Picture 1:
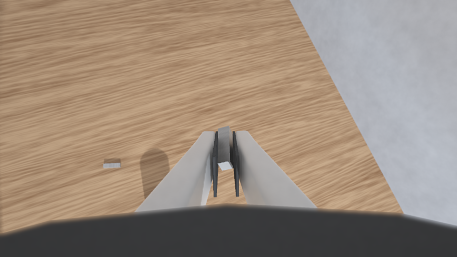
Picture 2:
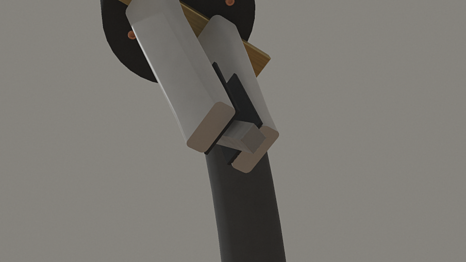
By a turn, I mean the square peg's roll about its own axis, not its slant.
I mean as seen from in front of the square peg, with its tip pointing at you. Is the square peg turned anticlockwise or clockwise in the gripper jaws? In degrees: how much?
19° clockwise

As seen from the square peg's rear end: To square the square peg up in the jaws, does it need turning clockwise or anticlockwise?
clockwise
